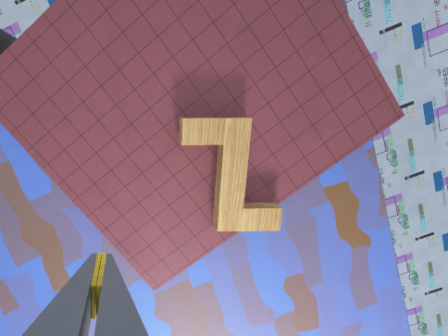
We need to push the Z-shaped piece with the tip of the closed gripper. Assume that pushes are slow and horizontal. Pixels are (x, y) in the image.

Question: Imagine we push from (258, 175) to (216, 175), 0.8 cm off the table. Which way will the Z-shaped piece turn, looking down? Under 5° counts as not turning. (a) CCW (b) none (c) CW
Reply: b
